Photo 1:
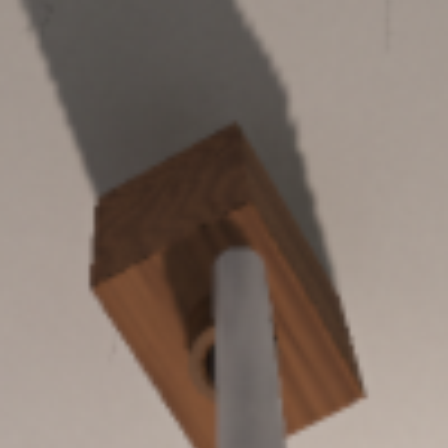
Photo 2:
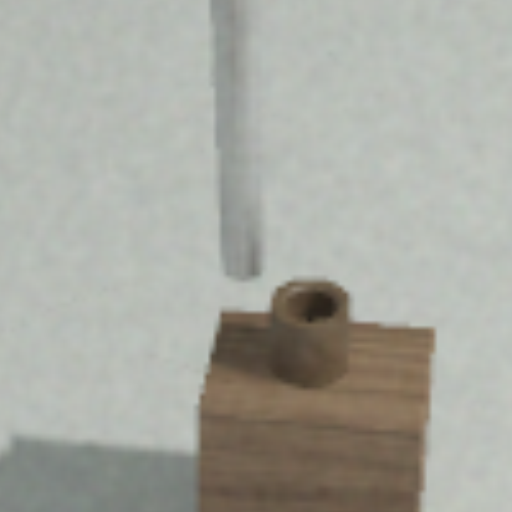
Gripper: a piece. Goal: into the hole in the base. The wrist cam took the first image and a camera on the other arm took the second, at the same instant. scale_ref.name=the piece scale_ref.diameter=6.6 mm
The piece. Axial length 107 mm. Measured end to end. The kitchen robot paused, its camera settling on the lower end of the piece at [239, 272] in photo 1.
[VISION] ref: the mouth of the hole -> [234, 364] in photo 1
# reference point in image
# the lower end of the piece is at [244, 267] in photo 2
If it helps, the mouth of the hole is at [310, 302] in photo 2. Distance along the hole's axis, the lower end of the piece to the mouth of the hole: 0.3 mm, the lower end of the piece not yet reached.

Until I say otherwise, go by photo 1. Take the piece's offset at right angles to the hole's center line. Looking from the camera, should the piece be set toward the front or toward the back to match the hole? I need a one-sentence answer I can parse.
It should be set toward the back.
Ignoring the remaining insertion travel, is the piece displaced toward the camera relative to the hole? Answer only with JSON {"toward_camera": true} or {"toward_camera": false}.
{"toward_camera": true}
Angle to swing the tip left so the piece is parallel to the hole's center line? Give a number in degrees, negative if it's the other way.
+1
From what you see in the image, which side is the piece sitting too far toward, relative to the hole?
The right
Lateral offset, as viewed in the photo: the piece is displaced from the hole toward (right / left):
Right
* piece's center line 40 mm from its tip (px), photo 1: [248, 399]
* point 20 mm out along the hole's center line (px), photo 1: [242, 433]
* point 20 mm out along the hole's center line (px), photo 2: [314, 187]
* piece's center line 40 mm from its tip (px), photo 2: [235, 30]
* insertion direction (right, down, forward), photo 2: [-0.06, 0.76, 0.65]
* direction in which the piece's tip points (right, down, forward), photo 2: [-0.02, 0.76, 0.65]
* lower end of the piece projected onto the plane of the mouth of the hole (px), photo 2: [244, 268]
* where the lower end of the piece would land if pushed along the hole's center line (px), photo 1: [239, 272]
